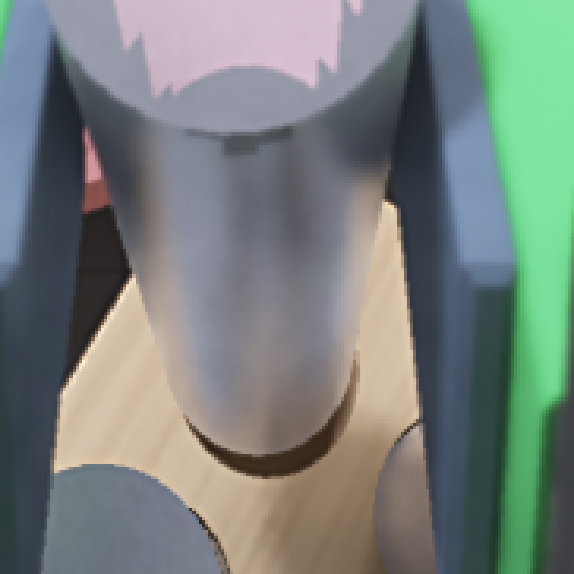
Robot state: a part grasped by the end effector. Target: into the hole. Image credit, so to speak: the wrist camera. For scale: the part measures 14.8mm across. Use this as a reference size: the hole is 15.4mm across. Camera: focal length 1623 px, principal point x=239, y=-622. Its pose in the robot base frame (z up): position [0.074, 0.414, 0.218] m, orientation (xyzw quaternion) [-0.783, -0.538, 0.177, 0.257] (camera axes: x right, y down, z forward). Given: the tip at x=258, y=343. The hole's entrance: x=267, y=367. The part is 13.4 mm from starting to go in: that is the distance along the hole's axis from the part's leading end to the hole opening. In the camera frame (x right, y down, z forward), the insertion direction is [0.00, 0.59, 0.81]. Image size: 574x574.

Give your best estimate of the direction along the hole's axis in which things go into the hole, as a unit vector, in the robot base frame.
[0.00, 0.00, -1.00]
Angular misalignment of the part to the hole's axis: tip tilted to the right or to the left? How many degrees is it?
1° right
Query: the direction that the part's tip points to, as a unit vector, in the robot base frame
[0.07, 0.00, -1.00]
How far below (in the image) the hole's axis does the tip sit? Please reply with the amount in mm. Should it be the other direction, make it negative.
-0.5
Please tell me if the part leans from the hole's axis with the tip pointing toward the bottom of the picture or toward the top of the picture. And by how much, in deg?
4° down
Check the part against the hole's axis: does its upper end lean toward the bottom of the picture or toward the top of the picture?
Up
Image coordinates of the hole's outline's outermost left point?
x=175, y=367
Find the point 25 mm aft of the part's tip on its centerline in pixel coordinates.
x=253, y=271
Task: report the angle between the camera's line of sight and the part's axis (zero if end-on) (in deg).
9
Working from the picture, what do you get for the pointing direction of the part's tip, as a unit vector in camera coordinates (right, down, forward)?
[0.02, 0.64, 0.77]
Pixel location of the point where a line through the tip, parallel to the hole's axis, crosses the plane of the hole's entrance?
x=256, y=361
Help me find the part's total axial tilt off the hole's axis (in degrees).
4
